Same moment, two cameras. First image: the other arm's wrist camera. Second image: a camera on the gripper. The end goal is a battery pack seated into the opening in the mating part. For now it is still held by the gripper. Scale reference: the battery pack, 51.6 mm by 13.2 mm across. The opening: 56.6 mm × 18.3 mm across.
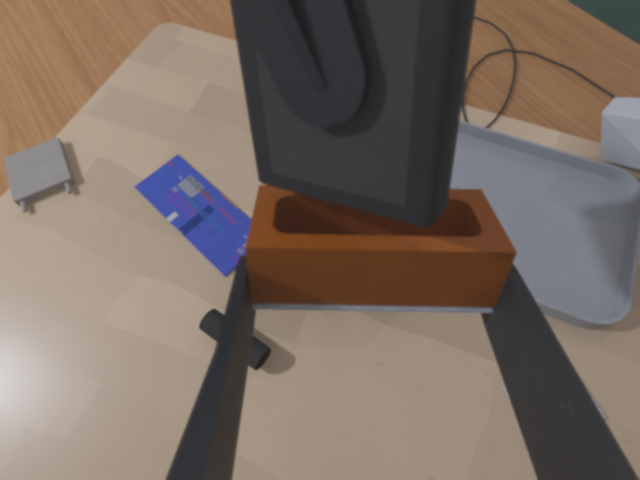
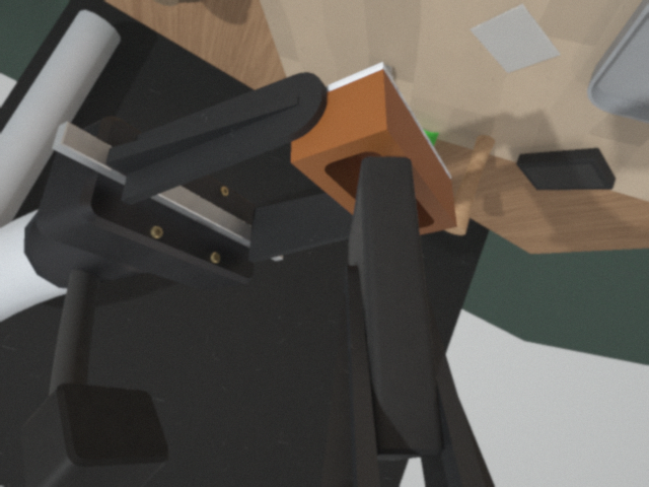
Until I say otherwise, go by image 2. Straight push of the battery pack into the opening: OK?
No. Tilt the battery pack's tail end 5° away from the camera, pivoting on its leading end. Turn it 32° counterclockwise, as seen from its tail end. Move the battery pack 3.7 mm right and 7.8 mm away from the camera. Then slide it straight in.
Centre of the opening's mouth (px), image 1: (375, 215)
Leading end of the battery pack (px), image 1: (346, 193)
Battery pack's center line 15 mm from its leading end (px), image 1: (345, 140)
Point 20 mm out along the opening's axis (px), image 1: (384, 149)
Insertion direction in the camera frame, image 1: [-0.02, 0.78, 0.63]
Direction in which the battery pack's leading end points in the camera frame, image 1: [0.06, 0.81, 0.59]
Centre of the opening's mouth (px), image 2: (385, 199)
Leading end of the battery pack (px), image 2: (374, 208)
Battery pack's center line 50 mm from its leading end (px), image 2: (384, 370)
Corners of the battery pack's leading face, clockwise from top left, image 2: (365, 156), (408, 157), (381, 245), (350, 244)
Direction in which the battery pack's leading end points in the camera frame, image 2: [0.00, -0.88, 0.47]
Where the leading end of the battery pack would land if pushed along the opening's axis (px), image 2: (373, 188)
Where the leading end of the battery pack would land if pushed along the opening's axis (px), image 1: (344, 215)
